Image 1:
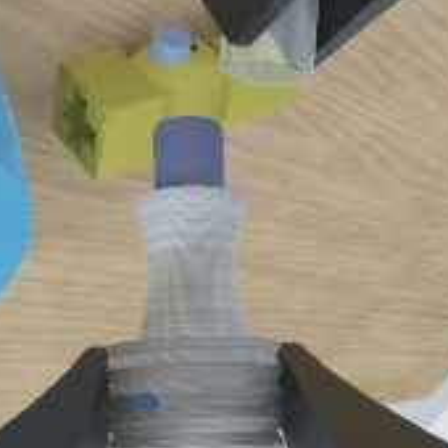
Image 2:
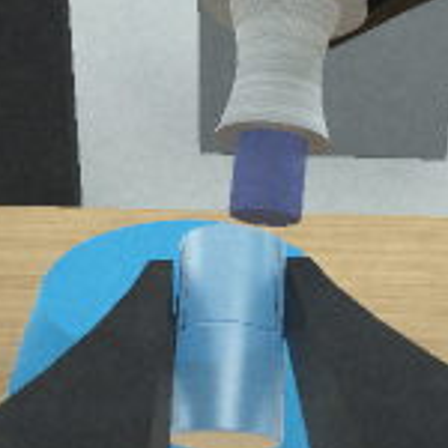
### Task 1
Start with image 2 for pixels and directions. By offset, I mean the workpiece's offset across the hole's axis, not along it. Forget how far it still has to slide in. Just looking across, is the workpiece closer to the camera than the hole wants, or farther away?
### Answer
farther away
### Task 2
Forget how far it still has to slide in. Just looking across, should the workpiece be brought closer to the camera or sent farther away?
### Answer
closer
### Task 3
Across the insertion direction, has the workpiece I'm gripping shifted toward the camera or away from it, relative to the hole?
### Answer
It has shifted away from the camera.
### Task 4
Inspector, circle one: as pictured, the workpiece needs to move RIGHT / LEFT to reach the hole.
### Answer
Left
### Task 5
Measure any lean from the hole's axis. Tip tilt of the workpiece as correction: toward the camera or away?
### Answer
As correction, the tip should be tilted 9.9° toward the camera.
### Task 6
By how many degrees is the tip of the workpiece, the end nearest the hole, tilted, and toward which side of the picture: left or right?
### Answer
2.9° to the left
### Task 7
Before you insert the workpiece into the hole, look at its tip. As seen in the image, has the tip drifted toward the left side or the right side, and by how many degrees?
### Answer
The left side, 2.9 degrees
